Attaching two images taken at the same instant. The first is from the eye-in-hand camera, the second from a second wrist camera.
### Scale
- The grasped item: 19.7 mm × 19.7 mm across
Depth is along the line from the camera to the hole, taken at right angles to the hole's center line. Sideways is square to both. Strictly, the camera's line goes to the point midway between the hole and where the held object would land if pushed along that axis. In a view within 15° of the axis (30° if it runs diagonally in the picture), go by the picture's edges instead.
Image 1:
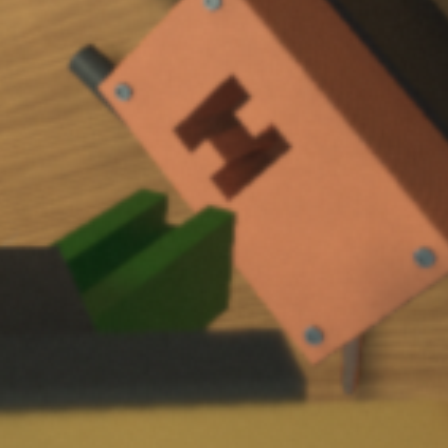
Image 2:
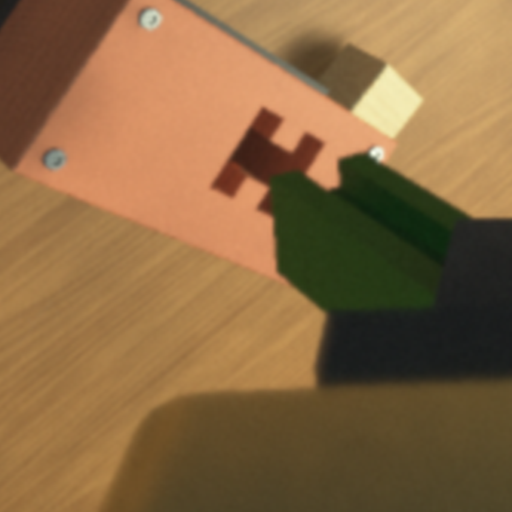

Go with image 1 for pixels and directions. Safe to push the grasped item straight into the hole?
No. Tilt the grasped item's back end 5° toward the top of the picture, pivoting on its tip. Twist it 40° clockwise, as seen from its back end. Move the grasped item 16 mm toward the top of the picture and 4 mm away from the viewer. Then push it straight in.
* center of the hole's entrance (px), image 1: [230, 138]
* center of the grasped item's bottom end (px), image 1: [187, 245]
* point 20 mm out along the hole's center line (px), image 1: [185, 157]
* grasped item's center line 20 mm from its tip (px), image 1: [135, 284]
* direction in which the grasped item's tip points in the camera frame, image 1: [0.53, -0.26, 0.81]
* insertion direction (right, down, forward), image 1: [0.57, -0.19, 0.80]
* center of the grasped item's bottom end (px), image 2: [318, 209]
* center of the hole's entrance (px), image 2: [269, 164]
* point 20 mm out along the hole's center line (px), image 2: [318, 199]
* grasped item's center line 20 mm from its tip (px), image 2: [374, 249]
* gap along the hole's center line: 40 mm
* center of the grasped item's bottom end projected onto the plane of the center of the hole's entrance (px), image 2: [216, 135]
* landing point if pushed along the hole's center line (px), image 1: [276, 196]

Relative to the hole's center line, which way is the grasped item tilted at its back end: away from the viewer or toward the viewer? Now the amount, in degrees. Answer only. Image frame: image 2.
5° toward

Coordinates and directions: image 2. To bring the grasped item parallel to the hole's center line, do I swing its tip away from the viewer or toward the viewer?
toward
